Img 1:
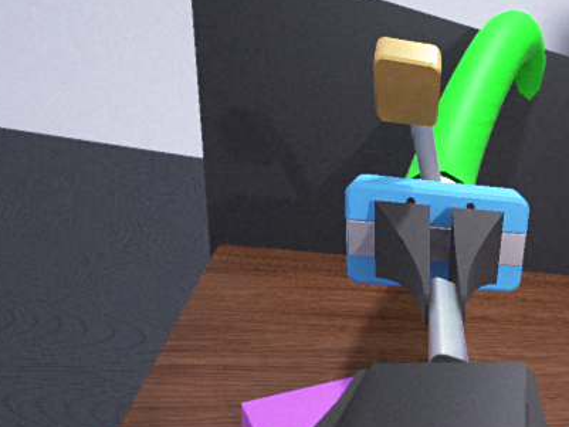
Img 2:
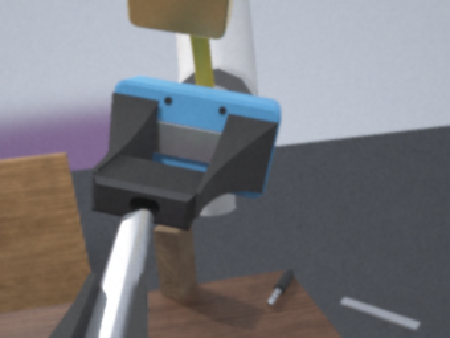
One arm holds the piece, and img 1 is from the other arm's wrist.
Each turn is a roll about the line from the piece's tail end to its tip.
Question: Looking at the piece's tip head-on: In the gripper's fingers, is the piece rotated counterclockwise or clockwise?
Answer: Clockwise

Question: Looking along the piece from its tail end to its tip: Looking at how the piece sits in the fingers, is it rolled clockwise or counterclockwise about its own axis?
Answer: Counterclockwise

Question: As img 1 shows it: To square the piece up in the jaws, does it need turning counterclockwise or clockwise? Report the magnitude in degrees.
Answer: Counterclockwise, 19°

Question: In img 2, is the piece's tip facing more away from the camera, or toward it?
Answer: Away

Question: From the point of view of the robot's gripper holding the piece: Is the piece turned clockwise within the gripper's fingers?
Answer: No
